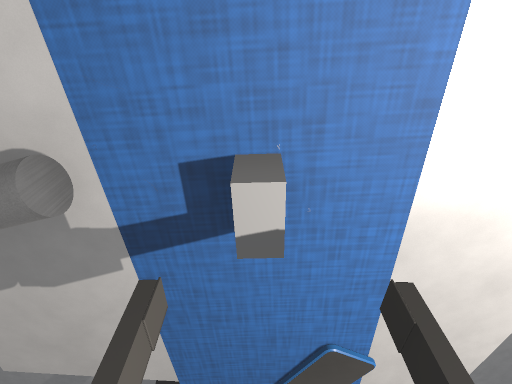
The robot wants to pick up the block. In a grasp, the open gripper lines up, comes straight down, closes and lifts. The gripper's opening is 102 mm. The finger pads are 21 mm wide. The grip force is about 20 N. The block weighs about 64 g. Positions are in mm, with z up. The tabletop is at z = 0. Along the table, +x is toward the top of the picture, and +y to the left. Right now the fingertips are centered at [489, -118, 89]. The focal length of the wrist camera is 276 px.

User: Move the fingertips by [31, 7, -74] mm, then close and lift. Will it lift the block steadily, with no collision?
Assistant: Yes.

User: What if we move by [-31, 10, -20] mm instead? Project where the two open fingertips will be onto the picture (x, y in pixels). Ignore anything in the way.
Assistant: [166, 299] and [341, 301]

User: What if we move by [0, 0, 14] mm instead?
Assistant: [154, 321] and [398, 323]

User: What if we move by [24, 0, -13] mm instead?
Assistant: [164, 234] and [385, 236]

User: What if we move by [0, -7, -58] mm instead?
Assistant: [200, 217] and [359, 219]

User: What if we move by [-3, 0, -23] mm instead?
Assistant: [177, 260] and [366, 262]

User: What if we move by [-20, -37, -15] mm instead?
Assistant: [246, 293] and [432, 295]

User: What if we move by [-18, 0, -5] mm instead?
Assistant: [173, 308] and [372, 309]

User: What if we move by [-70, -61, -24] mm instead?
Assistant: [284, 332] and [436, 334]
